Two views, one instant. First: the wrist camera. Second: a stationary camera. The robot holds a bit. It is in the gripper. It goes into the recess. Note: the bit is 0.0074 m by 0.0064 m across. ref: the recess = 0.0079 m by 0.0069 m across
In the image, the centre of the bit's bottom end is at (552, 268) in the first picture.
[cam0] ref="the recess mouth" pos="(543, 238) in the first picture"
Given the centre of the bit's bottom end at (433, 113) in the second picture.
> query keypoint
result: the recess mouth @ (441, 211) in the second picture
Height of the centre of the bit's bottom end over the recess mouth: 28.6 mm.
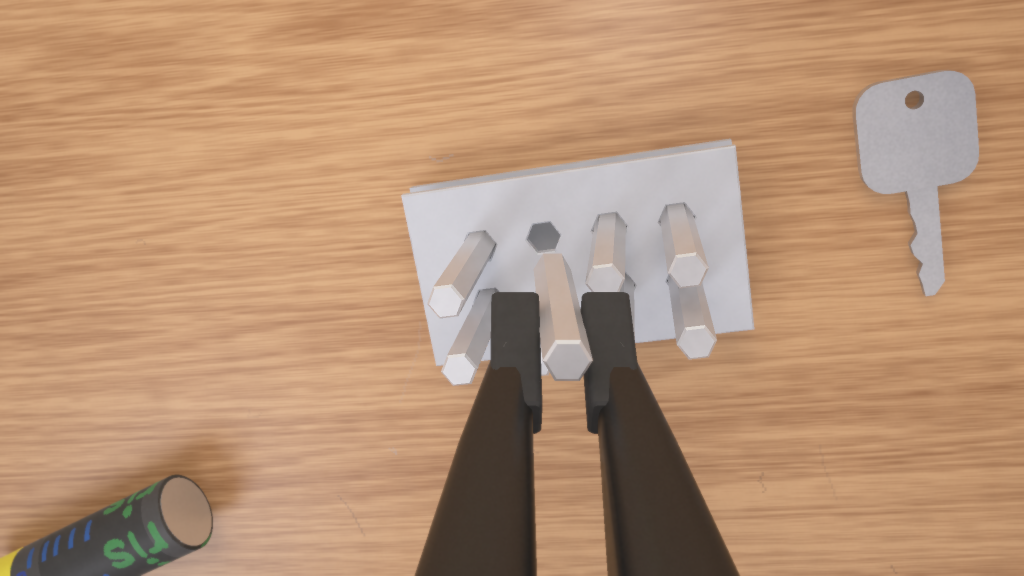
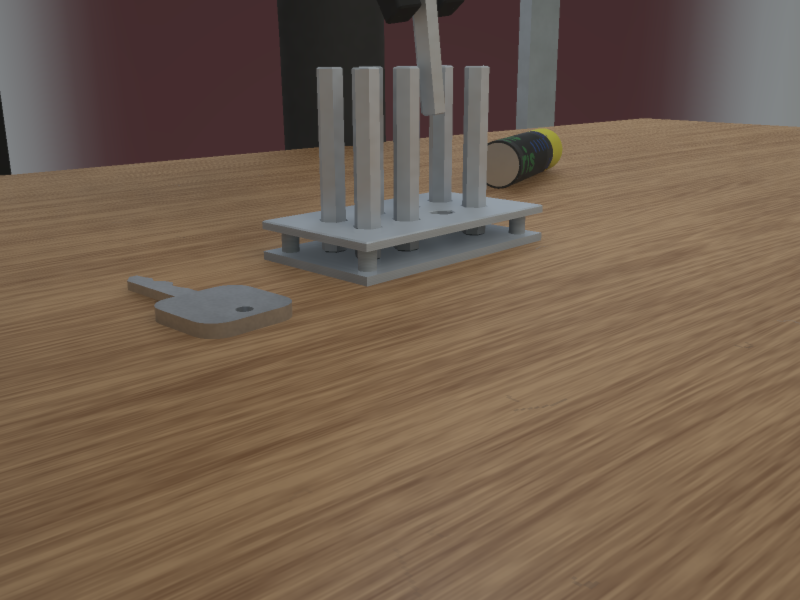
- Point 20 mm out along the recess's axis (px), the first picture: (535, 261)
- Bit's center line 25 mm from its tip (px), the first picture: (558, 307)
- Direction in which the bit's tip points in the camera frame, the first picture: [0.00, -0.29, 0.96]
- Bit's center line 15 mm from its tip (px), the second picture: (428, 59)
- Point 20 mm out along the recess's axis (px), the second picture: (442, 143)
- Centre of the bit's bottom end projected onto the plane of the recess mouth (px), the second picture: (432, 214)
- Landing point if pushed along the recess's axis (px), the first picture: (562, 234)
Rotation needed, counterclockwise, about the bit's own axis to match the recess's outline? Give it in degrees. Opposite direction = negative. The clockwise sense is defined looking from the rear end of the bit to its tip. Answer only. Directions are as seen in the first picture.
10
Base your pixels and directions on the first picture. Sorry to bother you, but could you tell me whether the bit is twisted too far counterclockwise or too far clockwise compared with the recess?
Clockwise
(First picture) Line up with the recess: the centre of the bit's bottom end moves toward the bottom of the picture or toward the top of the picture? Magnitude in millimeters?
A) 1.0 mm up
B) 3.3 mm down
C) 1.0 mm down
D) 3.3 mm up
C
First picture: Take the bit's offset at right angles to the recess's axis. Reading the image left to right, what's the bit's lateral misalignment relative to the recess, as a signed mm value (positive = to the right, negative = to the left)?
+4.2 mm
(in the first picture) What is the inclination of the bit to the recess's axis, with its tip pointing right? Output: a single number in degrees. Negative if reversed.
-7
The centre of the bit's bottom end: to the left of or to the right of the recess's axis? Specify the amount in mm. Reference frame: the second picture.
2.6 mm left
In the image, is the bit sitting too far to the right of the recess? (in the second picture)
No
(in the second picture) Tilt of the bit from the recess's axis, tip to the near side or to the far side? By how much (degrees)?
5 deg to the far side
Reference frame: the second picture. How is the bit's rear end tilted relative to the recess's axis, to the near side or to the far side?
Near side
